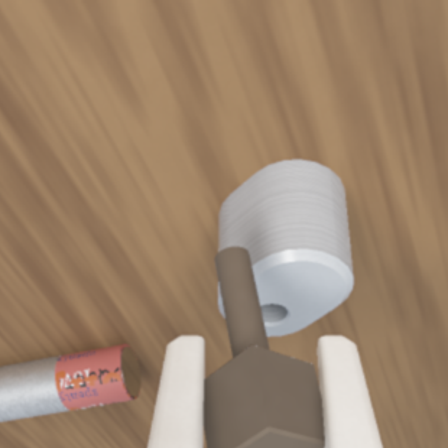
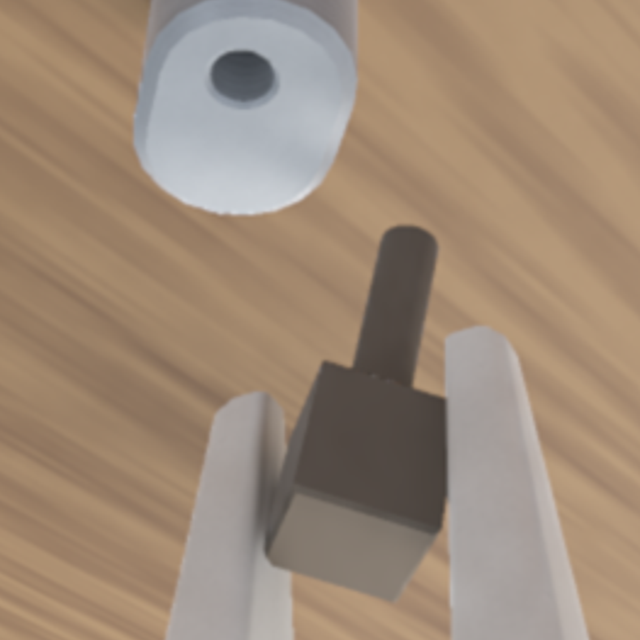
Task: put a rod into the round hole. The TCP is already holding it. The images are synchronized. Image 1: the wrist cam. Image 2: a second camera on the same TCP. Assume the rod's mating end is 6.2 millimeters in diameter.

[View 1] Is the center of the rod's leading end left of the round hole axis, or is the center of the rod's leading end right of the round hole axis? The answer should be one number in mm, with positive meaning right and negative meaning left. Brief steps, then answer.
Tip at (232, 257), round hole at (271, 315)
Gap along the axis ≈ 4.9 mm
Pushed straight in, it lands at (232, 236)
Its miss has a component of 37.8 px left
Scale that way ≈ 5.34 px/mm
Offset = 37.8 / 5.34 = 7.1 mm
So: -7.1
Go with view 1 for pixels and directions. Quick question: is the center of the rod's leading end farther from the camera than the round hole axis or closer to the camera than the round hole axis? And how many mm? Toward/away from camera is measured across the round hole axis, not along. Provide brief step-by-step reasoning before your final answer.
View 1: tip at (232, 257), round hole at (271, 315)
View 2: tip at (409, 245), round hole at (242, 79)
Let g be the gap along the axis, d the offset away from view 1's camera, and s the offset to the right in view 1
s ≈ -7.1 mm
In view 1 it looks -10.2 mm out along the axis: 0.8 g + 0.6 d + 0.01 s = -10.2
In view 2 it looks 15.4 mm out along the axis: 0.62 g - 0.65 d + 0.43 s = 15.4
Solving: g = 5.0 mm, d = -23.6 mm
So: Closer, 23.6 mm
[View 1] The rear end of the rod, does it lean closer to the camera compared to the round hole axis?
No
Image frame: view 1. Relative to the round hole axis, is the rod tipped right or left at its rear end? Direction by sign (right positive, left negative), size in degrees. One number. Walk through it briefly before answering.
Tip at (232, 257)
30 mm back along its center line: (262, 409)
If it were straight, that would be at (232, 406)
The difference has a component of 29.8 px right
At about 6.43 px/mm, that's 29.8 / 6.43 = 4.6 mm
Its rear end leans asin(4.6 / 30) = 9° that way, so its tip points left
So: 9
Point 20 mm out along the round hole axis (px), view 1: (274, 401)
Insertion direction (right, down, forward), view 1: [0.00, -0.82, 0.57]
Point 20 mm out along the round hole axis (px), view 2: (230, 221)
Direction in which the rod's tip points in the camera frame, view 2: [0.19, -0.76, 0.62]
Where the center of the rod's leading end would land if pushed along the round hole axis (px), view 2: (408, 213)
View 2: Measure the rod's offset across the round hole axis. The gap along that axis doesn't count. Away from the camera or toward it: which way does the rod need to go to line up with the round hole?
toward
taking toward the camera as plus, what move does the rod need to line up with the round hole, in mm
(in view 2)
+17.4 mm
